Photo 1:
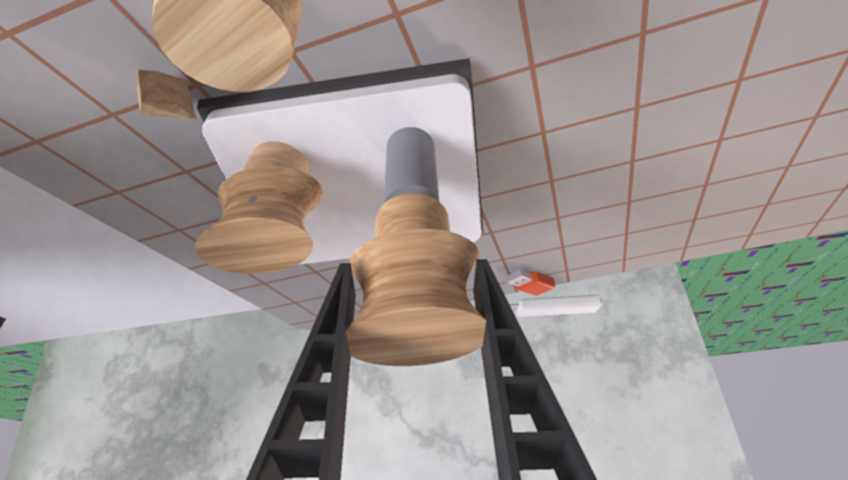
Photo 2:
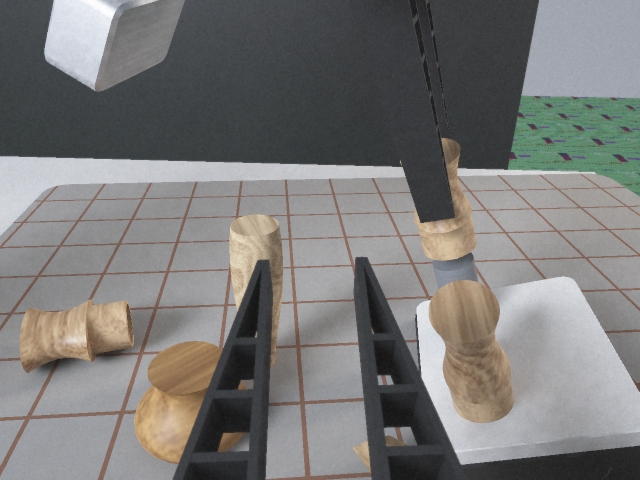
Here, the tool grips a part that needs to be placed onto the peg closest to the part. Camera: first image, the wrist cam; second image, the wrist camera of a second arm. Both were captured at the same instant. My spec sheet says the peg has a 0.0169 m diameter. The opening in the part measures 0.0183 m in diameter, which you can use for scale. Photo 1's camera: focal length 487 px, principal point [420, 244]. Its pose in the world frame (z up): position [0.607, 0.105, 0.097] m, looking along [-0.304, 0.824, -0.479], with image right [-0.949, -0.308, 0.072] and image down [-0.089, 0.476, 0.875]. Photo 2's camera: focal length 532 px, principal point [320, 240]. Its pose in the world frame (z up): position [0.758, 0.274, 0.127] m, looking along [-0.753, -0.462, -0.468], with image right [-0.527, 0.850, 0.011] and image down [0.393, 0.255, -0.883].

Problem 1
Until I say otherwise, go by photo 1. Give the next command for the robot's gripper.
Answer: It's lined up and straight, so slide it straight on.
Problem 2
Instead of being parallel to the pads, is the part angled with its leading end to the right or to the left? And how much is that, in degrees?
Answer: 0.0 degrees
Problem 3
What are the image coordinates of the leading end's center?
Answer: [412, 221]
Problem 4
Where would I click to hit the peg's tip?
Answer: [412, 207]
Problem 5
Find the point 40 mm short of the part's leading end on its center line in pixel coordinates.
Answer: [415, 334]
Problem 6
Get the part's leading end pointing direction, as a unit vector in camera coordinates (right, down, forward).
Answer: [-0.03, -0.69, 0.72]
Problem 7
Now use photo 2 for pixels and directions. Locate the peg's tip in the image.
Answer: [452, 259]
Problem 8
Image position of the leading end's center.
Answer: [449, 247]
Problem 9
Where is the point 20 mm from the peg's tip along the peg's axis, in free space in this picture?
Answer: [443, 217]
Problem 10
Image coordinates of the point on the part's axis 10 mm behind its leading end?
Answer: [445, 225]
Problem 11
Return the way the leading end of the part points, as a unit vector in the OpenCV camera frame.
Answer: [0.29, 0.86, 0.42]
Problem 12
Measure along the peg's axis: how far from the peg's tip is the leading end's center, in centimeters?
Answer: 0.6 cm
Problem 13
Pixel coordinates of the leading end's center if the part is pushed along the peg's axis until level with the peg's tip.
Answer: [452, 259]
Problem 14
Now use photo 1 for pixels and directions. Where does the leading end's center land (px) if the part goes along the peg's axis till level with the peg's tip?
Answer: [412, 207]
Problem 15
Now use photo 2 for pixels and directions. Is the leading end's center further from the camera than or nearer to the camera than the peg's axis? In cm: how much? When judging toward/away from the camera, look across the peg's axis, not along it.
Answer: 0.0 cm
